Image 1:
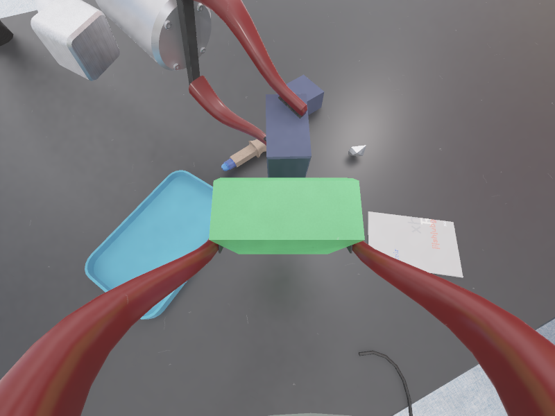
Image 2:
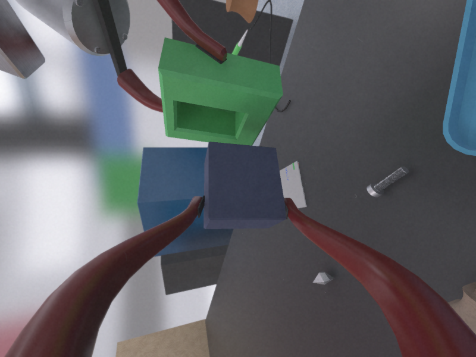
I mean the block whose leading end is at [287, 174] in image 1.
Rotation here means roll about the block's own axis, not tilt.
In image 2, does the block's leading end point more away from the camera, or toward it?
away

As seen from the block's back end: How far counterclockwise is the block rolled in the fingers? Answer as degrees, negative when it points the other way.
-13.5

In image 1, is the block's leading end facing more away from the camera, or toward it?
toward
